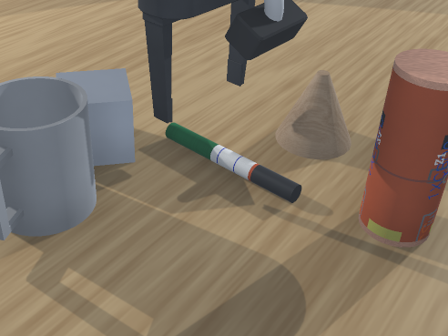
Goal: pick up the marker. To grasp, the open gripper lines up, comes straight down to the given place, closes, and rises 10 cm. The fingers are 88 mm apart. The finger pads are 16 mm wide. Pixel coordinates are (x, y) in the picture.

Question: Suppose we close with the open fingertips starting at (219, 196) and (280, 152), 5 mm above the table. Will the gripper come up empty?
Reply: No.
